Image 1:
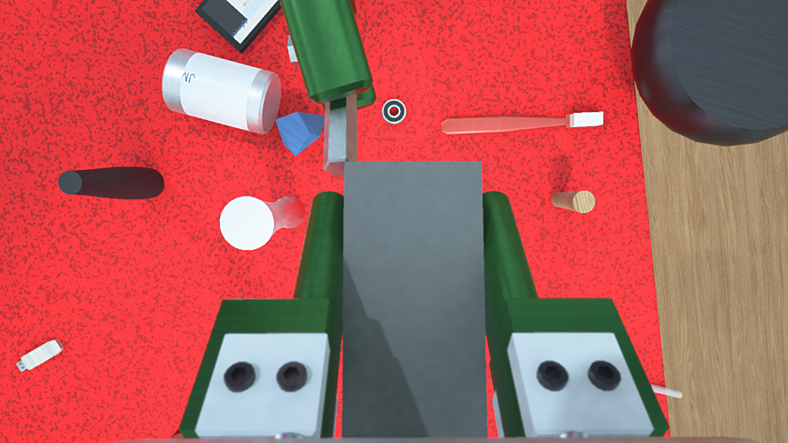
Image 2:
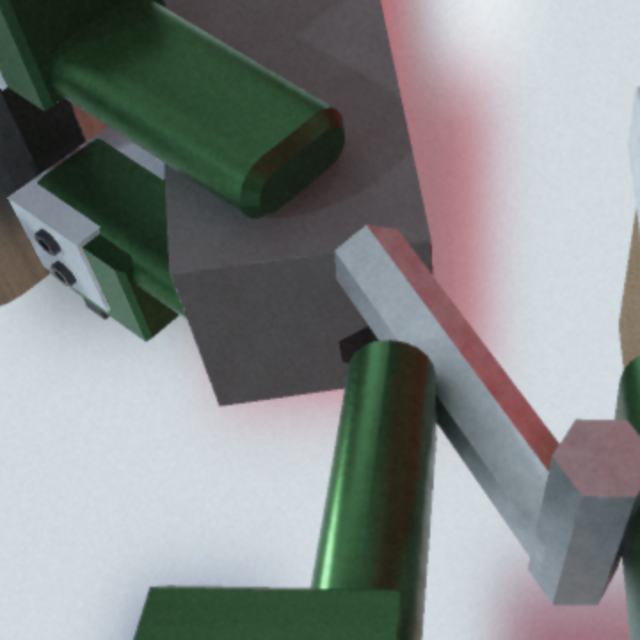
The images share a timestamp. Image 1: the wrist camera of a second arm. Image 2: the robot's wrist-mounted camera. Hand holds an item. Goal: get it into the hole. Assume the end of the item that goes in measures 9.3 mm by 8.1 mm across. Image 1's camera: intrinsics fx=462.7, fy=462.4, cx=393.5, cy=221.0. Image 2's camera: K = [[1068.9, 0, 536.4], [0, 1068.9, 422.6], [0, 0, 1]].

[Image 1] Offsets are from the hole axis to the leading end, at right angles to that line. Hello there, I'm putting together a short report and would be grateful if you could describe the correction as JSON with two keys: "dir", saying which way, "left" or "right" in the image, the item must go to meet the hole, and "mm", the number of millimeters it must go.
{"dir": "right", "mm": 24.2}
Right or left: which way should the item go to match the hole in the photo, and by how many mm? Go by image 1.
Right, 24.2 mm
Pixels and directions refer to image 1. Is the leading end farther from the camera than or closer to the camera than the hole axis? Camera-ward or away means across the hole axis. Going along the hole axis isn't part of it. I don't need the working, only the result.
Farther
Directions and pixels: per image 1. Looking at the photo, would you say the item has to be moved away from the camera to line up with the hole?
No
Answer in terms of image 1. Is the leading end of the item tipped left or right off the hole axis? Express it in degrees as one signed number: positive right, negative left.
+1.7
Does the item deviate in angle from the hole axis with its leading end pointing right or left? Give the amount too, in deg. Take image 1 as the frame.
Right, 1.7°
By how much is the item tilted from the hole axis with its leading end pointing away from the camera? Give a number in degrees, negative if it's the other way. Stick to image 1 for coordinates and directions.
-20.5
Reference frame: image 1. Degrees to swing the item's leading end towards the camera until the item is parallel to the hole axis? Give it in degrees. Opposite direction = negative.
-20.5
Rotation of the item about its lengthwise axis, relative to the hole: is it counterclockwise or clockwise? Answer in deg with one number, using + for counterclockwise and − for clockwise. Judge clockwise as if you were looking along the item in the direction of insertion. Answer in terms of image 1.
-4.8
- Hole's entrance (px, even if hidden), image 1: (430, 180)
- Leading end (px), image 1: (339, 169)
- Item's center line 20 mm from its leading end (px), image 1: (340, 110)
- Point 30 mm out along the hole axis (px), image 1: (429, 73)
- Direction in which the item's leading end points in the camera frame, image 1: [0.04, 0.89, -0.45]
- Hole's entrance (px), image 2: (372, 347)
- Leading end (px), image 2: (364, 250)
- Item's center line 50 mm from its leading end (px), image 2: (604, 581)
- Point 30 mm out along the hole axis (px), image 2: (403, 540)
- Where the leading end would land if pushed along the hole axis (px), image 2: (361, 229)
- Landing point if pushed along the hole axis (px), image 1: (339, 181)
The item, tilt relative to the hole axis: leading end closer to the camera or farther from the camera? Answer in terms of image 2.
Farther
